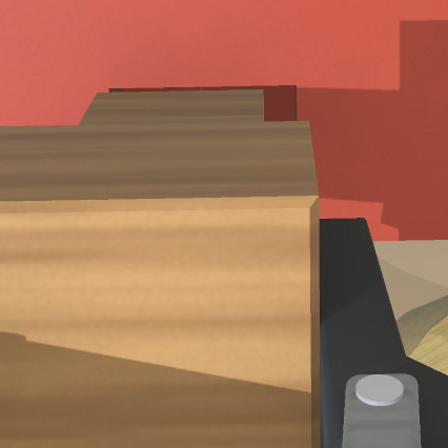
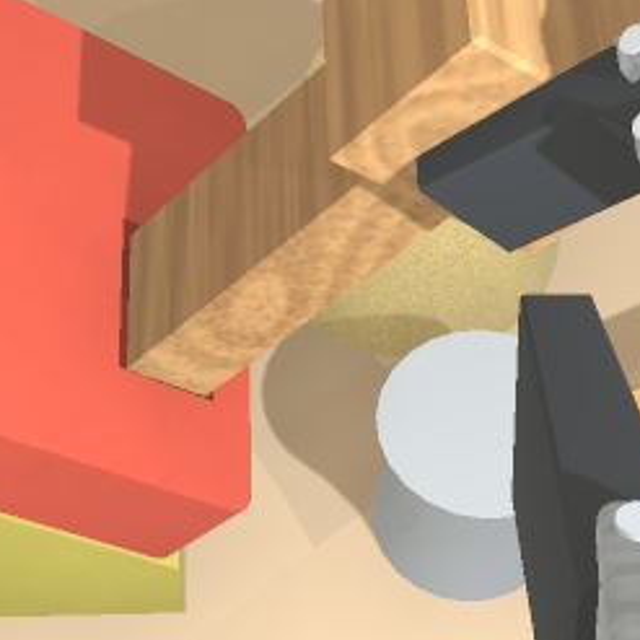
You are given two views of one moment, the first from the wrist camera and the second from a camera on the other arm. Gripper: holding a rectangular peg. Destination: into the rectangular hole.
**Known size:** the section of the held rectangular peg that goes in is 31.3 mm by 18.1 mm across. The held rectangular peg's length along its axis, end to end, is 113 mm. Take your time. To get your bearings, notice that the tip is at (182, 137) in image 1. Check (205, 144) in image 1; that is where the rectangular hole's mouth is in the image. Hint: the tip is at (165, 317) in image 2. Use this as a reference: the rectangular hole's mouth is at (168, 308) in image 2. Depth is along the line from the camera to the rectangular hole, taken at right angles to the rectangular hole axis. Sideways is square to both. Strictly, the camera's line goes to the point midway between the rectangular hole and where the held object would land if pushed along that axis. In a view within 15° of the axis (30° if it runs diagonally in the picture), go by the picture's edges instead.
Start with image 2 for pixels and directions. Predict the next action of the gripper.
Shift the rectangular peg 5 mm further from the camera. Then push it straight in.
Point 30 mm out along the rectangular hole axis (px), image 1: (197, 192)
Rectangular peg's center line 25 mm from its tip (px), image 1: (173, 172)
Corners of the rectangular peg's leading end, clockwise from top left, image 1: (102, 96), (258, 93), (260, 176), (108, 179)
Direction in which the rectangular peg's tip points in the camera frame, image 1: [-0.01, -0.37, 0.93]
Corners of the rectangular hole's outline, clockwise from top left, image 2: (123, 217), (213, 256), (213, 401), (118, 366)
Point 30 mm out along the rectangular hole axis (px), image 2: (258, 238)
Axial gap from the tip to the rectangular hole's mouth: 2 mm
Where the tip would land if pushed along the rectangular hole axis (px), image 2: (159, 322)
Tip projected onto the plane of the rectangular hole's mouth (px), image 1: (183, 133)
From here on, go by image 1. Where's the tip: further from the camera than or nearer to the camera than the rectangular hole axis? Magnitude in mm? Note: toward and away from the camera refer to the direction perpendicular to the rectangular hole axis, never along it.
1 mm nearer
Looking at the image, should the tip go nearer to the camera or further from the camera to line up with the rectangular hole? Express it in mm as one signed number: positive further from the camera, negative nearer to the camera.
1
